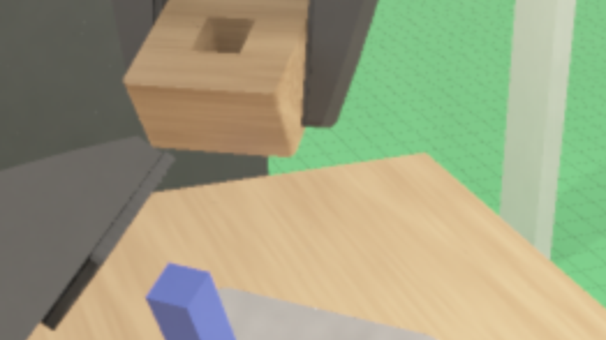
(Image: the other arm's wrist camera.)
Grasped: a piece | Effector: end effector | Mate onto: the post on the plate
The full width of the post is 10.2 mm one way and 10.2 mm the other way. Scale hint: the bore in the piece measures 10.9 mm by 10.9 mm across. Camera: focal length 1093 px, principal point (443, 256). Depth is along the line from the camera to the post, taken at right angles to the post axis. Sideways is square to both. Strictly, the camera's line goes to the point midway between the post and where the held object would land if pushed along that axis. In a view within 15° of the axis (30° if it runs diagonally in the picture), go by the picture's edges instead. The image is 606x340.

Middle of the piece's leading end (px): (244, 100)
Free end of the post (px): (177, 284)
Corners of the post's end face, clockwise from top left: (168, 262), (209, 271), (187, 307), (144, 297)
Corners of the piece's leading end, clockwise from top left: (201, 47), (335, 54), (293, 159), (149, 147)
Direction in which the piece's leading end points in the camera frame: [0.11, 0.63, 0.77]
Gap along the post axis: 0.0196 m
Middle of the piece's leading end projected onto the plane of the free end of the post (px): (263, 164)

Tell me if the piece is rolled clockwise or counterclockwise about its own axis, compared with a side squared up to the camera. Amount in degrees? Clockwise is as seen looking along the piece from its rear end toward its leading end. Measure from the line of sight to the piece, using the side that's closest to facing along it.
Clockwise, 30.7°

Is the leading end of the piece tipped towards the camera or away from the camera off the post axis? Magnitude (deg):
Away, 1.5°

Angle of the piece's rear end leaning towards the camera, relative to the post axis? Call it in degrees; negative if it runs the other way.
+1.5

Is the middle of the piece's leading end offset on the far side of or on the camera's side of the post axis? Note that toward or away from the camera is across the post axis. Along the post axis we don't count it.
Far side

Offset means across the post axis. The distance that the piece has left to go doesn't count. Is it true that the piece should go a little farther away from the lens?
No

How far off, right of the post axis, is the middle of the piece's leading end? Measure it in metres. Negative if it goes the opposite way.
+0.0266

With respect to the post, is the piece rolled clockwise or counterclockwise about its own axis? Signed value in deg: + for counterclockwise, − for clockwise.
+7.8
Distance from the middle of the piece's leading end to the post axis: 0.0384 m
